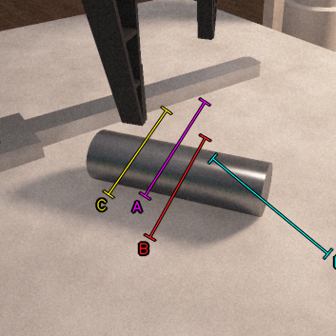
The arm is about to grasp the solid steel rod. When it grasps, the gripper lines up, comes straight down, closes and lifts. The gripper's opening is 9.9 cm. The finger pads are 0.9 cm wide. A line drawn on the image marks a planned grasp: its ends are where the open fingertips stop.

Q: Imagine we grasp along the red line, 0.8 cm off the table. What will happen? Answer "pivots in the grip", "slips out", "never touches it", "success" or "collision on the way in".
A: success
